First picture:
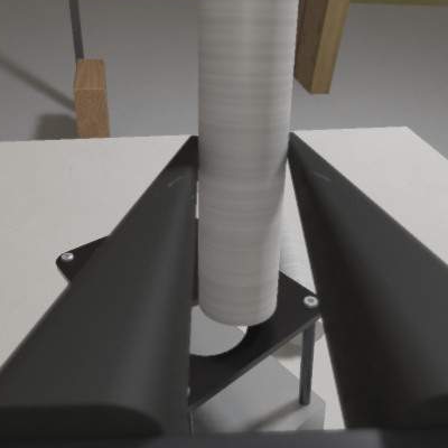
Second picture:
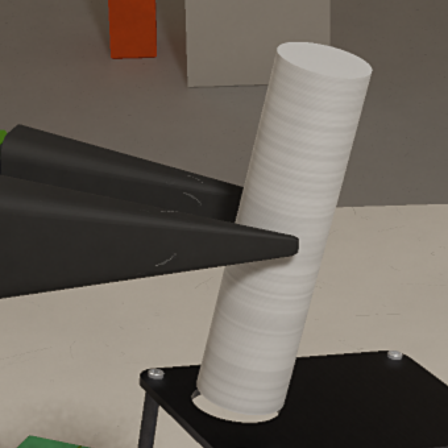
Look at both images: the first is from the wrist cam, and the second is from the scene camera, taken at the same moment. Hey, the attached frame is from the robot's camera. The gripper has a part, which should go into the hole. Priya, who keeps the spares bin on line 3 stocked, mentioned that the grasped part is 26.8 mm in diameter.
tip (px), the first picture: (237, 300)
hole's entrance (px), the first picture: (208, 324)
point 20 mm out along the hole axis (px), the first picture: (204, 278)
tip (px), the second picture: (240, 392)
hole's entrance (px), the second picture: (236, 402)
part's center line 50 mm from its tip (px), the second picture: (278, 242)
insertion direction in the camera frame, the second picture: [-0.13, 0.92, 0.37]
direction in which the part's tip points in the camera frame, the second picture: [-0.20, 0.88, 0.43]
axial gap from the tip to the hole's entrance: 8.3 mm
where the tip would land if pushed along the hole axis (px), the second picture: (236, 417)
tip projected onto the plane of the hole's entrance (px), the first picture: (237, 319)
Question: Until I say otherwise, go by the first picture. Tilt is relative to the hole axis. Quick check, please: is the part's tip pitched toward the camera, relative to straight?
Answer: Yes
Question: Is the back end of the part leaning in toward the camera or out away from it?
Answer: away
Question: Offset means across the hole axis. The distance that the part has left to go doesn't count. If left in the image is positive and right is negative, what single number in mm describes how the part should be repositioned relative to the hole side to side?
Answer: +10.5 mm
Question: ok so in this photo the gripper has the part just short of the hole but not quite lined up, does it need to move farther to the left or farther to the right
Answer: farther to the left
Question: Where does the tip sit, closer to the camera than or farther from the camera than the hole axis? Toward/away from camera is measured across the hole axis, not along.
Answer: farther
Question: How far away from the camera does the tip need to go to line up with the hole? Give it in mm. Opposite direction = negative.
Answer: -1.7
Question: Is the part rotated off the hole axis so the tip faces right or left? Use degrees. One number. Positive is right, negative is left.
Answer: -3.4
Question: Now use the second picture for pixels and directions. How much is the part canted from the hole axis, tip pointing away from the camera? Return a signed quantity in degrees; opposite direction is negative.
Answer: +3.8
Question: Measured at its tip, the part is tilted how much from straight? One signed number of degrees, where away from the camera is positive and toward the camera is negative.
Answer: +3.8°
